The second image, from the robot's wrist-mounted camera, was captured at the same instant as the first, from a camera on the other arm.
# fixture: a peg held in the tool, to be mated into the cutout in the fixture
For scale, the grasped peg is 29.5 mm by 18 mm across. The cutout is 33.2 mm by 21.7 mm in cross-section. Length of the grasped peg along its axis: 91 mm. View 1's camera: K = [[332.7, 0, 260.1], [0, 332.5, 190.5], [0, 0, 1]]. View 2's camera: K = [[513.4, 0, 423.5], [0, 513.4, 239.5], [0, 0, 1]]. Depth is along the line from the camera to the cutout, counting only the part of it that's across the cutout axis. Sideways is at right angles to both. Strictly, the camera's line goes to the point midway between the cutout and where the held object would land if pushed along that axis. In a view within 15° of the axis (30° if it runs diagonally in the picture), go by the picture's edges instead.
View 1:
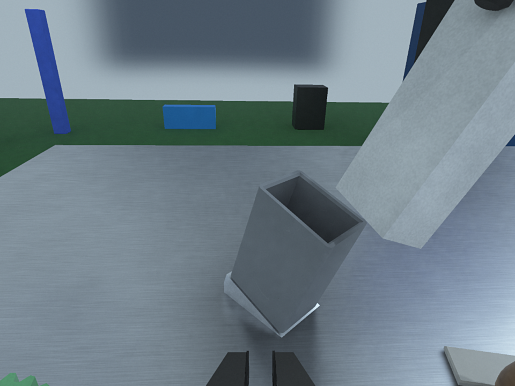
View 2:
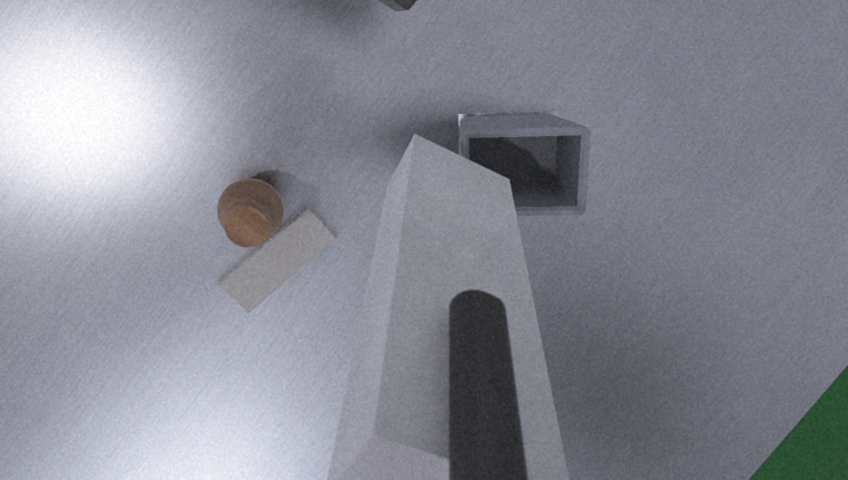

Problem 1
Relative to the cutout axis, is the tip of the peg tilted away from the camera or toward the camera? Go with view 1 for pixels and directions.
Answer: Toward
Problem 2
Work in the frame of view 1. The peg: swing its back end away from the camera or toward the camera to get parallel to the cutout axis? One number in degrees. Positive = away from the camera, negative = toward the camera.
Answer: -17
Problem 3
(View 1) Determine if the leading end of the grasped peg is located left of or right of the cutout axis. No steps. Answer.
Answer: Right
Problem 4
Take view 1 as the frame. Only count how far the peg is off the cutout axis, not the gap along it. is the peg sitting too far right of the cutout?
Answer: yes
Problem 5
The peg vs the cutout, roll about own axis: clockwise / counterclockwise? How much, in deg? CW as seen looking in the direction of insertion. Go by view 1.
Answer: 29° clockwise
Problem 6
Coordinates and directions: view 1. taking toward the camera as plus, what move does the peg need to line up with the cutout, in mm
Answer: -7.5 mm
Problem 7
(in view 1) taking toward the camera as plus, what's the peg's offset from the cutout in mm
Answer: +7.5 mm
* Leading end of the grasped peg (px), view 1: (375, 216)
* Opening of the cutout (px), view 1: (312, 204)
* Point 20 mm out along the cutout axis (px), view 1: (331, 163)
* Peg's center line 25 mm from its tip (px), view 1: (420, 153)
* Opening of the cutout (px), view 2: (524, 173)
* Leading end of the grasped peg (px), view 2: (447, 182)
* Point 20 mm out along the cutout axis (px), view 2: (532, 186)
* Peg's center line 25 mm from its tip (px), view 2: (447, 232)
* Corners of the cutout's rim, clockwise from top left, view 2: (469, 138), (581, 135), (577, 207), (469, 208)
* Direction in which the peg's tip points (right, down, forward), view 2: [0.04, -0.57, 0.82]
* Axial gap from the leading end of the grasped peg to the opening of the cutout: 13.2 mm
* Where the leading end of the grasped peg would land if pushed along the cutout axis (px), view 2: (448, 174)
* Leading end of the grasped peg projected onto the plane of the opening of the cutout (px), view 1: (358, 241)
